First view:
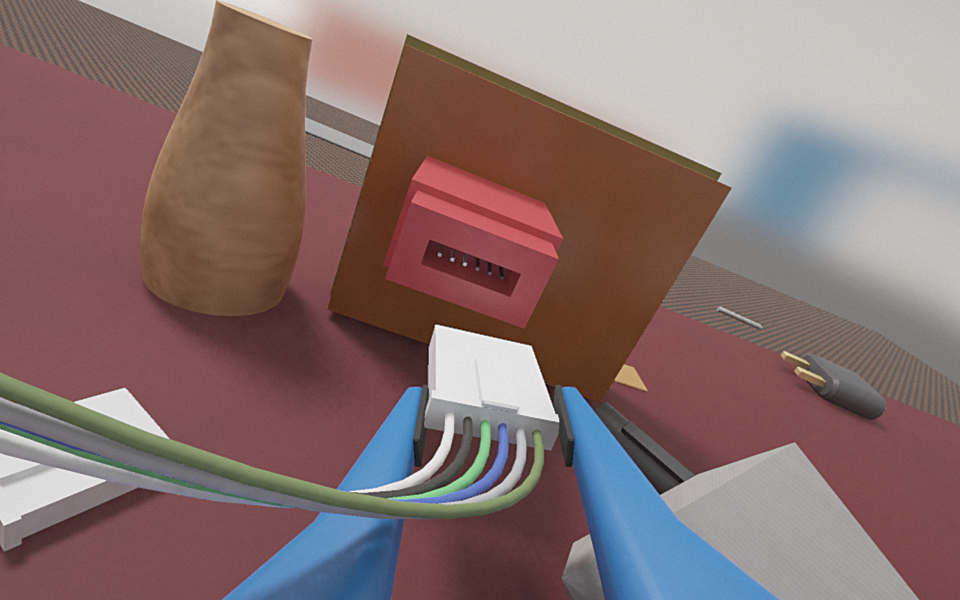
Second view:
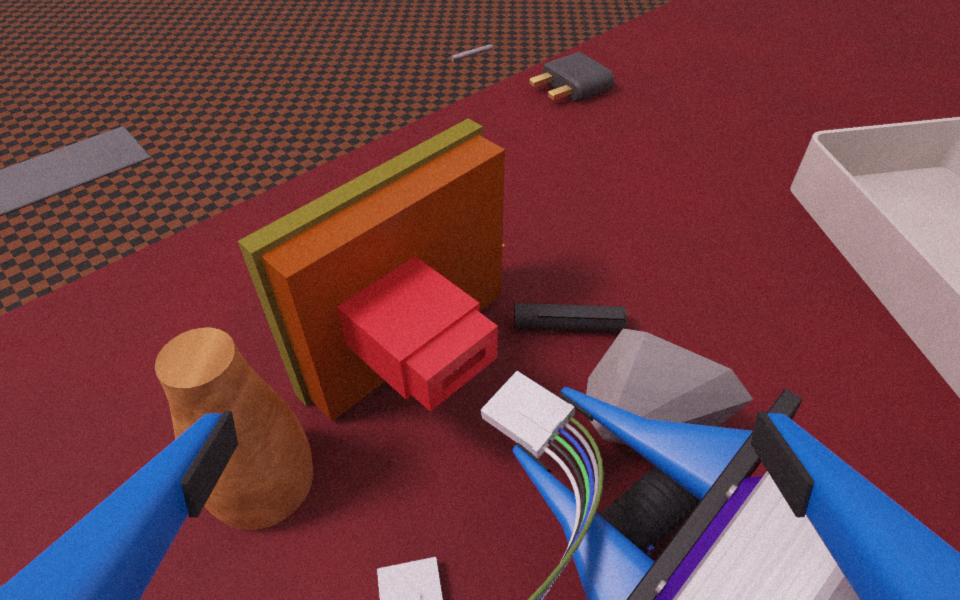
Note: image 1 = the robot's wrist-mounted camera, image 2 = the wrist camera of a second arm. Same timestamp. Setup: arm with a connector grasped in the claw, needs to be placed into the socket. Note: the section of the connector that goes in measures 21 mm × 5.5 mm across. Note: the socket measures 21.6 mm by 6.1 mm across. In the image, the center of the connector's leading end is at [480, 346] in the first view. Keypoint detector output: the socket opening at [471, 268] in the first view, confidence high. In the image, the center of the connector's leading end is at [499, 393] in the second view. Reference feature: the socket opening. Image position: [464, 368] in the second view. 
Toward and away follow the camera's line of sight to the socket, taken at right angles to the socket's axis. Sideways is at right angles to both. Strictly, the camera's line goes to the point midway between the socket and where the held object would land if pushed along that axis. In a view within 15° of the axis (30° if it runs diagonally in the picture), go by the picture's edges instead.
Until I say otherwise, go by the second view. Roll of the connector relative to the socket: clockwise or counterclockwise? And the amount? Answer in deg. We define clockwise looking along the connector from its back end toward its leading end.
5° counterclockwise
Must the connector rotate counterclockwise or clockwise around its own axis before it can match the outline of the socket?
clockwise
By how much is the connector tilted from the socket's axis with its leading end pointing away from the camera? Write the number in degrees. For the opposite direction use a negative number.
0
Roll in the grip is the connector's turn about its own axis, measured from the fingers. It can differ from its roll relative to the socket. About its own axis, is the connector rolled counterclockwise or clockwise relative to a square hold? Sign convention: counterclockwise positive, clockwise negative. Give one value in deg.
-17
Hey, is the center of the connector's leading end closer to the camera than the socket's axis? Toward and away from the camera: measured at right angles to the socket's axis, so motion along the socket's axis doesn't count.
no
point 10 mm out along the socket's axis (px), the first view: [470, 286]
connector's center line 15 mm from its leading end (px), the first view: [487, 386]
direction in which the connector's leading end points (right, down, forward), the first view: [-0.08, -0.42, 0.91]
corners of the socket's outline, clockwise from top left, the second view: [441, 380], [485, 346], [485, 356], [442, 391]
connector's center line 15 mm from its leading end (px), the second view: [531, 415]
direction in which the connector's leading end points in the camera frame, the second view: [-0.76, -0.45, 0.47]
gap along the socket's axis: 11.0 mm
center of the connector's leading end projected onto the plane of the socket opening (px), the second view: [478, 376]
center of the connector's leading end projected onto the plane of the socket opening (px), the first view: [480, 322]
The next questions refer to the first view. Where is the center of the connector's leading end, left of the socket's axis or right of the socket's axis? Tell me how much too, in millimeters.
2.4 mm right
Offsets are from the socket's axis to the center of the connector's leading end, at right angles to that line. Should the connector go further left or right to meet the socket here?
left
